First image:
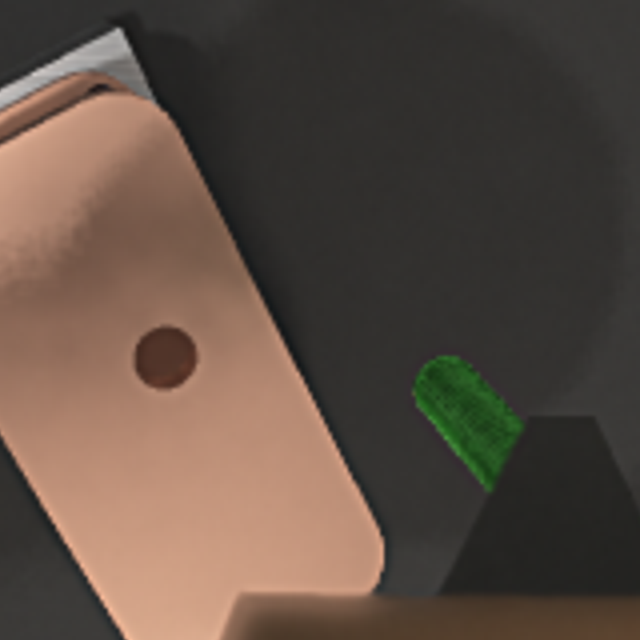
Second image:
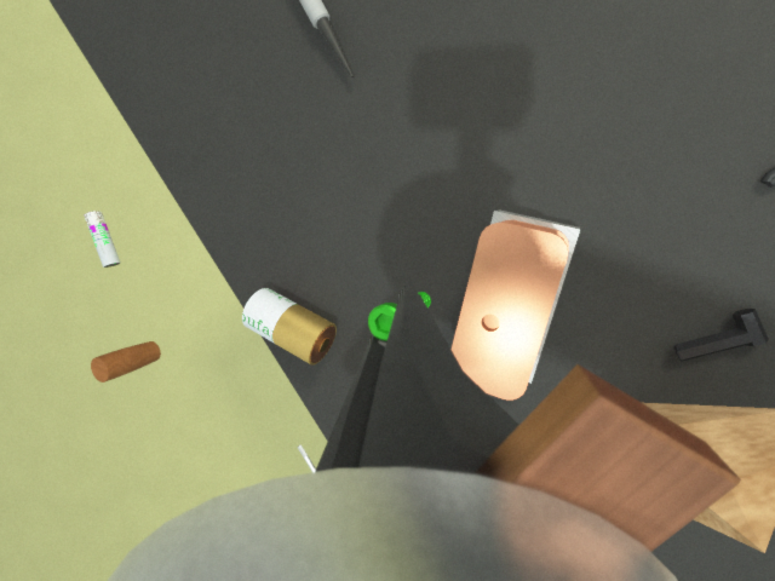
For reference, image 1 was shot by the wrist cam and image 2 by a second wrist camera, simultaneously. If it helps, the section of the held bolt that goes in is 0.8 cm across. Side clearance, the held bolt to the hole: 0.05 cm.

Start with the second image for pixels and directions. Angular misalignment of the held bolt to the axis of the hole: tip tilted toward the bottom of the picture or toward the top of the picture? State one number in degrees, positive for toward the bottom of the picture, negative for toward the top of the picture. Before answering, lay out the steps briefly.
Tip at (422, 300)
30 mm back along its center line: (402, 312)
If it were straight, that would be at (397, 316)
The difference has a component of 4.5 px toward the top of the picture
At about 2.56 px/mm, that's 4.5 / 2.56 = 1.8 mm
Its back end leans asin(1.8 / 30) = 3° that way, so its tip points toward the bottom of the picture
Answer: +3
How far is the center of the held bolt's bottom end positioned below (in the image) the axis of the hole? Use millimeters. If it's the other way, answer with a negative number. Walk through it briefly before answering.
Tip at (422, 300), hole at (490, 323)
Gap along the axis ≈ 30.4 mm
Pushed straight in, it lands at (442, 287)
Its miss has a component of 30.4 px toward the top of the picture
Scale that way ≈ 1.95 px/mm
Offset = 30.4 / 1.95 = 15.6 mm
Answer: -15.6
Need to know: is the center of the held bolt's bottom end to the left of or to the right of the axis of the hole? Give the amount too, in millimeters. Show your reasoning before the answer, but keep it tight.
Tip at (422, 300), hole at (490, 323)
Gap along the axis ≈ 30.4 mm
Pushed straight in, it lands at (442, 287)
Its miss has a component of 49.8 px to the left
Scale that way ≈ 1.99 px/mm
Offset = 49.8 / 1.99 = 25.0 mm
Answer: 25.0 mm left
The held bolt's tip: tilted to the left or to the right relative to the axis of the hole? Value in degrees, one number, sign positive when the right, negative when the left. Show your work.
Tip at (422, 300)
30 mm back along its center line: (402, 312)
If it were straight, that would be at (397, 316)
The difference has a component of 4.9 px to the right
At about 2.47 px/mm, that's 4.9 / 2.47 = 2.0 mm
Its back end leans asin(2.0 / 30) = 4° that way, so its tip points to the left
Answer: -4
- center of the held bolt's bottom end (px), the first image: (443, 384)
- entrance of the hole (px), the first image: (165, 358)
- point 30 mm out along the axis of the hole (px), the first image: (207, 425)
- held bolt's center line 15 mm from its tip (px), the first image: (485, 432)
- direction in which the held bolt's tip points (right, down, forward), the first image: [-0.36, -0.39, 0.85]
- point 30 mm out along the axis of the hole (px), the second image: (477, 340)
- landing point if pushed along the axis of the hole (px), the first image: (371, 323)
